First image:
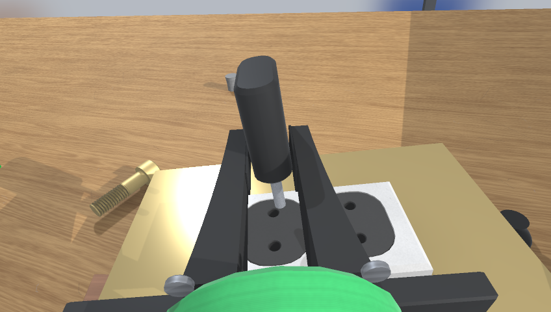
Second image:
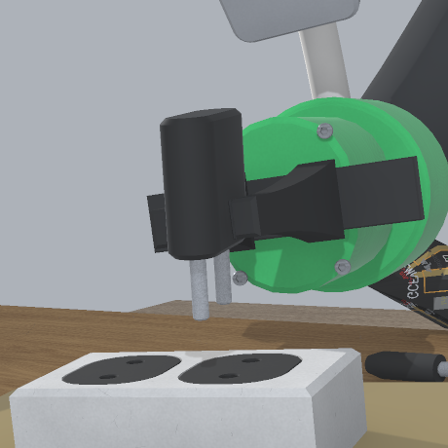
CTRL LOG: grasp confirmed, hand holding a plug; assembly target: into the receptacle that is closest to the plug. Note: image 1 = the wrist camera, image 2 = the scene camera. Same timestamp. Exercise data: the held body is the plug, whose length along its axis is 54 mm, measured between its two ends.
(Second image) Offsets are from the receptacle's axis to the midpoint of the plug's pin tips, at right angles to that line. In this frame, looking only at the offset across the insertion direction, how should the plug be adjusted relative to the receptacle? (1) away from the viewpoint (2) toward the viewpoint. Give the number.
1
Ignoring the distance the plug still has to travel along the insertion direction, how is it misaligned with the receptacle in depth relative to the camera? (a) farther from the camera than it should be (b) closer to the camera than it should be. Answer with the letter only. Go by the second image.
b
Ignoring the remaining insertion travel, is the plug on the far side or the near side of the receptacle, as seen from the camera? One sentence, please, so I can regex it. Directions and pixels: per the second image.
It is on the near side.
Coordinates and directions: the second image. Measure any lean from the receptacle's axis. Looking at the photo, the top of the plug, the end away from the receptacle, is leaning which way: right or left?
right
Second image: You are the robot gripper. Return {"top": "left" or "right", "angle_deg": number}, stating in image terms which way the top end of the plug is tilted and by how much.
{"top": "right", "angle_deg": 2}
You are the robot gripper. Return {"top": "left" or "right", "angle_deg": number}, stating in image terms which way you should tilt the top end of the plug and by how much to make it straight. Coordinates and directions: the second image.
{"top": "left", "angle_deg": 2}
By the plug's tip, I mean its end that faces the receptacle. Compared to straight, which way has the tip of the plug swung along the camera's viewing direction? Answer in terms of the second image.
Away from the camera
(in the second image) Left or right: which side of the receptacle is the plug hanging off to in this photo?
left
